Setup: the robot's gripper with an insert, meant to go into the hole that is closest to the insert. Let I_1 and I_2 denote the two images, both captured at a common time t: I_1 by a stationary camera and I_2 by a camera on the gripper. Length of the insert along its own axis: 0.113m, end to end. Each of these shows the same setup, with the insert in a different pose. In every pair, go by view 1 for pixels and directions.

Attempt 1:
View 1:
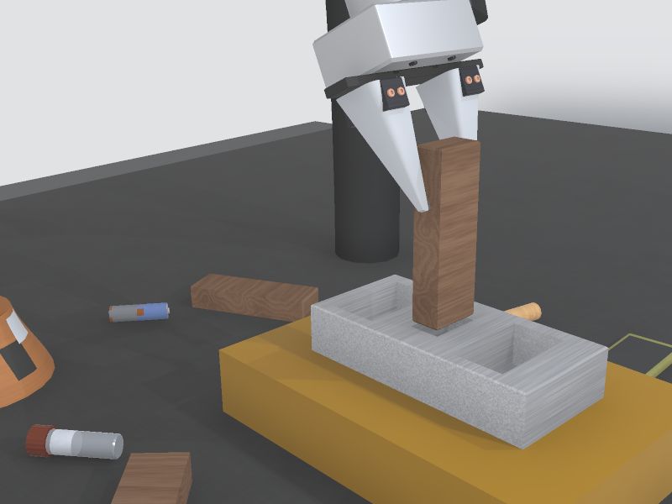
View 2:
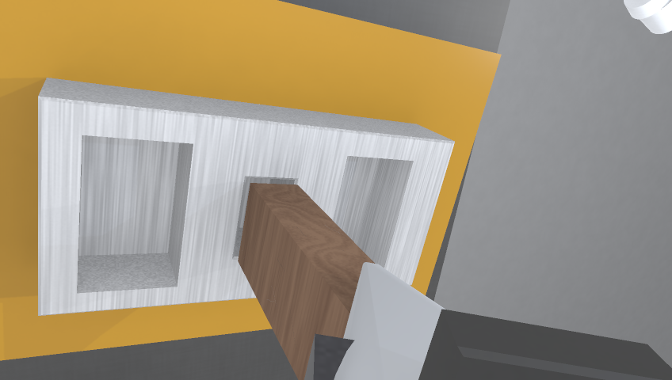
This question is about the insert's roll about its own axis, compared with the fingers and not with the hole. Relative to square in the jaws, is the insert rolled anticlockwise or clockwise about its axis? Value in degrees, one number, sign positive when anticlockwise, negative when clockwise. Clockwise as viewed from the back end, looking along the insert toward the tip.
0
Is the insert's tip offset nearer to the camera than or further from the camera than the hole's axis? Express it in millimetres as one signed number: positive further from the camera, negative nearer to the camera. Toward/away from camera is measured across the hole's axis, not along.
0.0
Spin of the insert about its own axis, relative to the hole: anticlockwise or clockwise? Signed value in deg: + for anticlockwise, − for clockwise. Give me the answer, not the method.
0
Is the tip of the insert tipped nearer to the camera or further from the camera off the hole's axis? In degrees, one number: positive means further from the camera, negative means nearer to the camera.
0
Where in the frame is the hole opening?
[442, 322]
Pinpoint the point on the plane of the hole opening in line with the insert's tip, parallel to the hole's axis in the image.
[442, 322]

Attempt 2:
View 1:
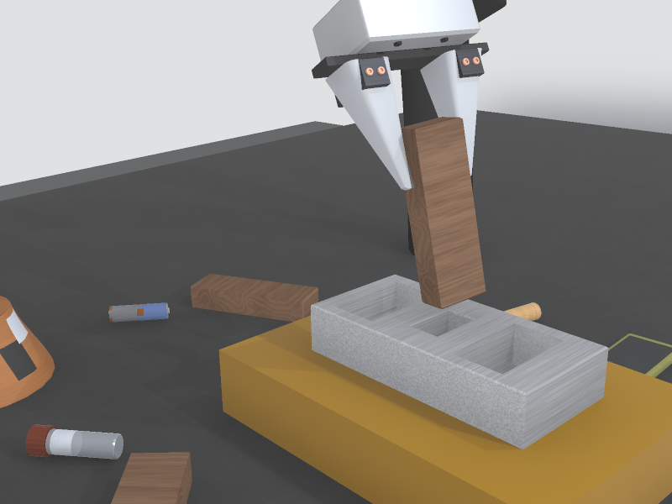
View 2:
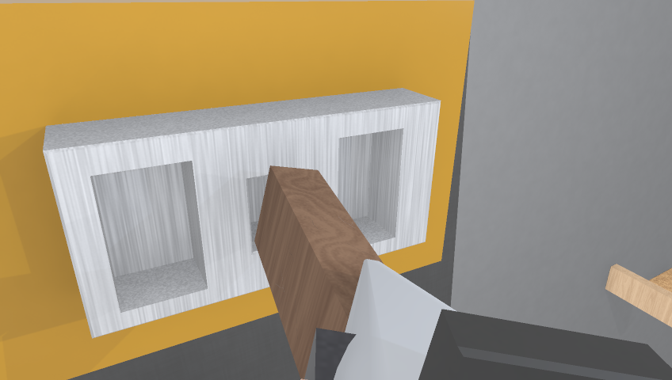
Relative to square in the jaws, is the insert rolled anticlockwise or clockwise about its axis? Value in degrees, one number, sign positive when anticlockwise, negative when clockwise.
0
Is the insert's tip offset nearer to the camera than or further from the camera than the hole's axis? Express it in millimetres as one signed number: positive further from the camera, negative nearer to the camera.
7.6
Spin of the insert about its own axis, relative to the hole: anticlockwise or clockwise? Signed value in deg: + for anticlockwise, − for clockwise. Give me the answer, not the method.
-12
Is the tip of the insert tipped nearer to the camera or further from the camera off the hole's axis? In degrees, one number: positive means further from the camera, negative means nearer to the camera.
-2
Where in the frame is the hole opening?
[442, 322]
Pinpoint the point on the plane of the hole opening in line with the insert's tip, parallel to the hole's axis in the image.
[453, 317]
